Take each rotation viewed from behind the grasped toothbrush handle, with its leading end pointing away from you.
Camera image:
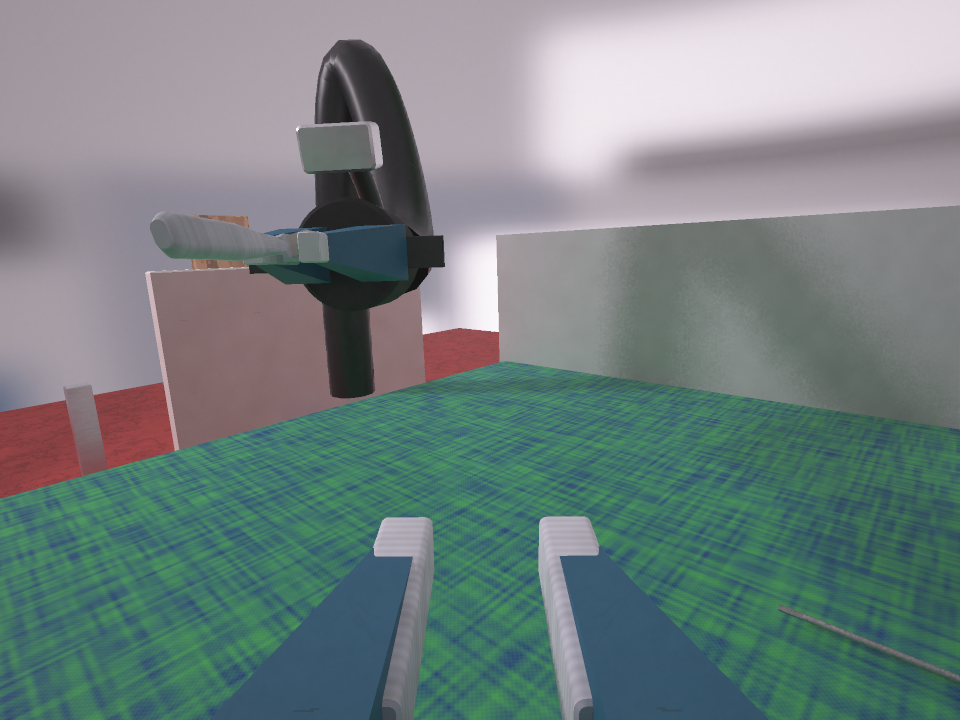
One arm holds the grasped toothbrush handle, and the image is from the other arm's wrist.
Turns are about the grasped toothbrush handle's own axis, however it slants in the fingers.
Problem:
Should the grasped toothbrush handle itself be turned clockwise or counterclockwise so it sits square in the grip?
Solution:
Counterclockwise

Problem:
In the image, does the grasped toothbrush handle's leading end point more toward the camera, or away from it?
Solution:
Toward
